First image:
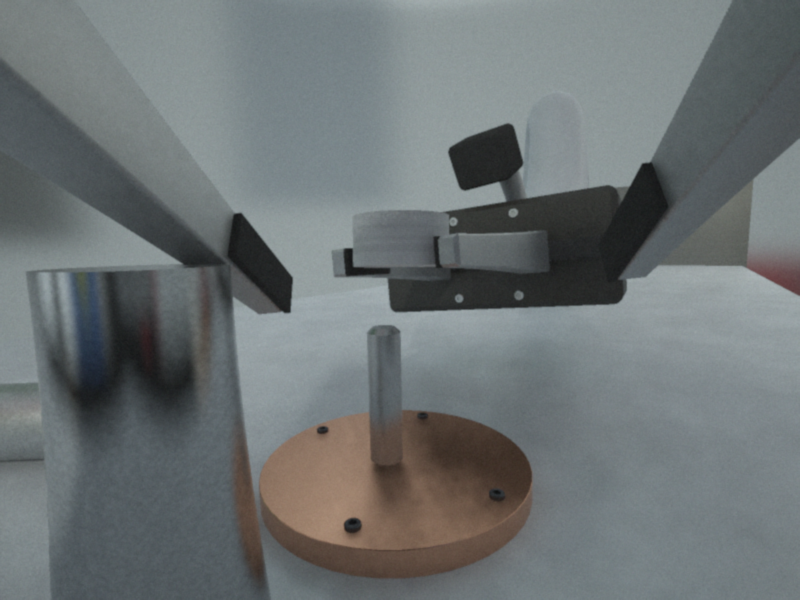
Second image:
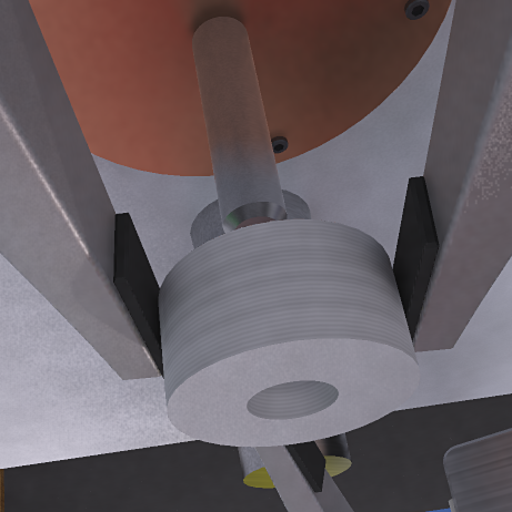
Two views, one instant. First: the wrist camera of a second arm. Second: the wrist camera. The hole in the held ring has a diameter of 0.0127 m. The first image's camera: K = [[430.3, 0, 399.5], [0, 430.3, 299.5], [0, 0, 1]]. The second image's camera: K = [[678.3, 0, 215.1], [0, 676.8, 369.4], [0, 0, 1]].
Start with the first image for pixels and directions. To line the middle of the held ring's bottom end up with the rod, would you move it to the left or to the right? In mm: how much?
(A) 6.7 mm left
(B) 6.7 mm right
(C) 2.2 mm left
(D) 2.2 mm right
A
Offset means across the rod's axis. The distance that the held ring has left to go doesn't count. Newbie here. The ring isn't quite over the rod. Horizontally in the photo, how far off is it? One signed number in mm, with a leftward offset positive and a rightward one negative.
-6.7 mm
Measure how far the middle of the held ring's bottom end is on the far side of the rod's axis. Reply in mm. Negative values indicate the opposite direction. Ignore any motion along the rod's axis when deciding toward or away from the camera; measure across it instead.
10.6
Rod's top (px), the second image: (256, 230)
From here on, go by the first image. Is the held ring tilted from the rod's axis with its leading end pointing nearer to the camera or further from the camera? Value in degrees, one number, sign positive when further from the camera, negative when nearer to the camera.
-4
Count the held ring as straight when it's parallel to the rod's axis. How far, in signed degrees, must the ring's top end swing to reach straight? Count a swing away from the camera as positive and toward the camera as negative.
-4°
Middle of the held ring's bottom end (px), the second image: (274, 293)
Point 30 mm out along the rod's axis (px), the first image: (381, 238)
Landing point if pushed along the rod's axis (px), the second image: (252, 185)
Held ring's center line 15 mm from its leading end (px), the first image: (400, 224)
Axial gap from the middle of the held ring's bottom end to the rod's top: 20.1 mm
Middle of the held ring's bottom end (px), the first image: (401, 266)
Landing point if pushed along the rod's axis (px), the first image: (402, 321)
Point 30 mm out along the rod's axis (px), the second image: (286, 385)
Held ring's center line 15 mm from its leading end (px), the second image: (289, 383)
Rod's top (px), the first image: (383, 326)
